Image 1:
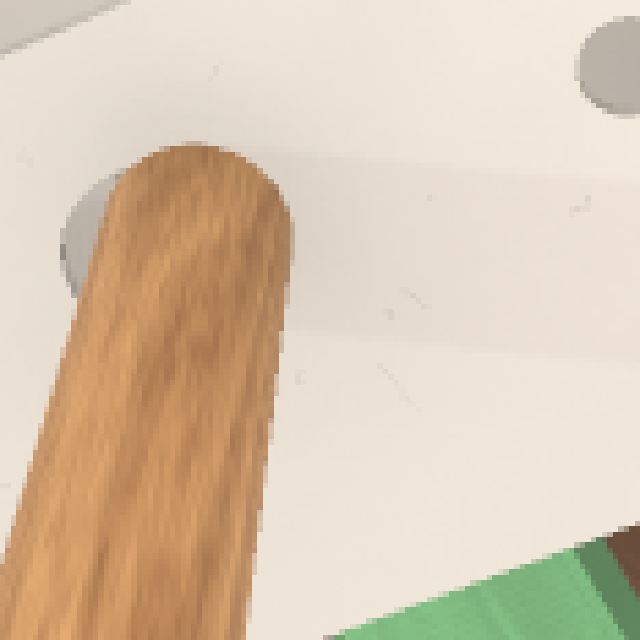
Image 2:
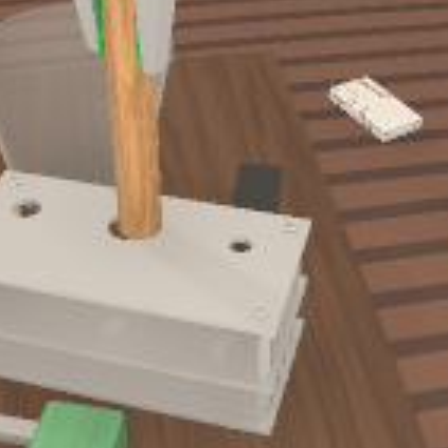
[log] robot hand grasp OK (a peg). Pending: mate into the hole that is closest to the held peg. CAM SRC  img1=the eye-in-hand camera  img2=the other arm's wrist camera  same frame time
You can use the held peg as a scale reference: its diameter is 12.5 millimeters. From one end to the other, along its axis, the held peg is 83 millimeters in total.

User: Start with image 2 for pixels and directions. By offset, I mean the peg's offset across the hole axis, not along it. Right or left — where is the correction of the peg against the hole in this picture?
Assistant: Left
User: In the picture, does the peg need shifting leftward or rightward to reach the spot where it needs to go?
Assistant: It needs shifting leftward.
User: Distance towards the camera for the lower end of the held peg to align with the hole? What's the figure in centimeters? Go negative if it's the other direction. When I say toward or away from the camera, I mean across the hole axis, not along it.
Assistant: -0.07
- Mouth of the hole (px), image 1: [159, 258]
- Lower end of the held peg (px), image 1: [198, 235]
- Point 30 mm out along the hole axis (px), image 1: [109, 470]
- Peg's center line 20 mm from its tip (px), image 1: [171, 366]
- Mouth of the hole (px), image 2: [130, 225]
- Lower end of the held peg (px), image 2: [140, 225]
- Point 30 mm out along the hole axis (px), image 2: [123, 141]
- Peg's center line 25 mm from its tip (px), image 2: [136, 156]
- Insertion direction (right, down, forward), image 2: [0.00, 0.77, 0.63]
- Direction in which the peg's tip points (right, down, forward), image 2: [0.00, 0.77, 0.63]
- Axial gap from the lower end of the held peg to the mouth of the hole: 0.01 cm
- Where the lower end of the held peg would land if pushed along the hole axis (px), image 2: [140, 226]
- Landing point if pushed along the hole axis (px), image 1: [198, 234]
